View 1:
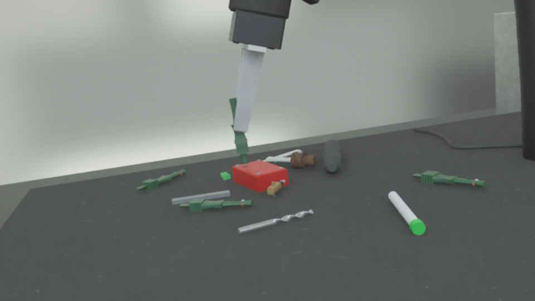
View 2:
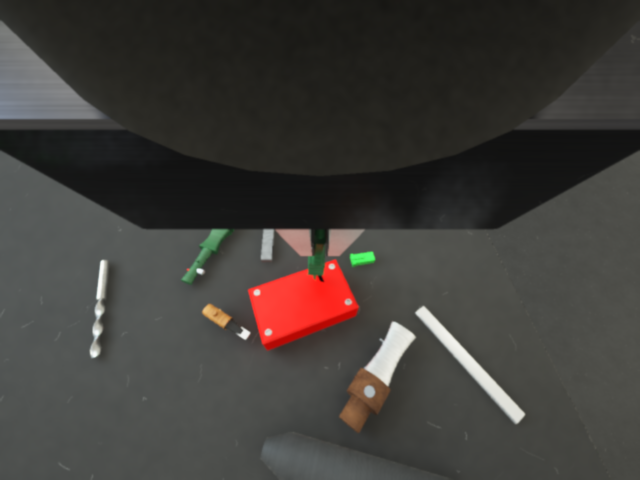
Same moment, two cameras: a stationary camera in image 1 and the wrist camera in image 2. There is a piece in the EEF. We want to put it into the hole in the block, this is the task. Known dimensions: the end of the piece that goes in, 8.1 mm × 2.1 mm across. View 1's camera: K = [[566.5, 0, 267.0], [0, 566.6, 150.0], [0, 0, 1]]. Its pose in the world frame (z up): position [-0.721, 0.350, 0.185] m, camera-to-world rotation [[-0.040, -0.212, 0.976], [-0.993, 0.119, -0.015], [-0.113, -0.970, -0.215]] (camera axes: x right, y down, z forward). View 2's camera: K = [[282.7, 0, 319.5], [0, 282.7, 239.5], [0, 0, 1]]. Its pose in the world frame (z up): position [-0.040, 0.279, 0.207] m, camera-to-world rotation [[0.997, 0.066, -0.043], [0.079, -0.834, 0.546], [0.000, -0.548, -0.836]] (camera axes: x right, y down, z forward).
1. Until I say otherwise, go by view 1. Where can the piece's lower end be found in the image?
(245, 163)
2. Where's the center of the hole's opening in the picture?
(244, 166)
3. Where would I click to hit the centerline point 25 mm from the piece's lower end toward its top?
(241, 143)
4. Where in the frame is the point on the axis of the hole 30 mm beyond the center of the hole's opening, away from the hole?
(241, 142)
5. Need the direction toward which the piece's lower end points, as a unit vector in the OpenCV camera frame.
[0.18, 0.97, 0.14]
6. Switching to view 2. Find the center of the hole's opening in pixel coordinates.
(320, 277)
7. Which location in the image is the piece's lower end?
(314, 275)
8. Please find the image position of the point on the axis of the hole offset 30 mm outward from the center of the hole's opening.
(320, 257)
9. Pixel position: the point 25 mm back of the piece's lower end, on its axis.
(316, 256)
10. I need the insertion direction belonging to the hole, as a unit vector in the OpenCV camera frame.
[0.00, 0.55, 0.84]
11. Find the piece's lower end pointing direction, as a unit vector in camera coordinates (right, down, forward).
[-0.08, 0.60, 0.80]
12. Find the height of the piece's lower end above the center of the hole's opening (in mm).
4.6
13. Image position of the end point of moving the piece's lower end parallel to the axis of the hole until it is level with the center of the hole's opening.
(314, 278)
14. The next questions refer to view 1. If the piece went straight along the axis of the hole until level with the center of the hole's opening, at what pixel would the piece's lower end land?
(245, 167)
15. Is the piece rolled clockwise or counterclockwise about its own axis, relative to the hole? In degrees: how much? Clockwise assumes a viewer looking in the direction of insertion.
21° clockwise
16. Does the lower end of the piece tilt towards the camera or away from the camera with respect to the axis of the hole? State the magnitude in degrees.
4° towards
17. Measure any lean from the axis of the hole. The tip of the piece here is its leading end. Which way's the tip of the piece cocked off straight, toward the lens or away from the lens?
Toward
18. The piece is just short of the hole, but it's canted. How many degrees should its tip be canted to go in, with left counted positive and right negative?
+4°
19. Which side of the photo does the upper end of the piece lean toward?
The left.
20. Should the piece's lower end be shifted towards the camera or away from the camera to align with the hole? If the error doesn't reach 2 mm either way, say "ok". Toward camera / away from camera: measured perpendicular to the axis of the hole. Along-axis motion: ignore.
Away
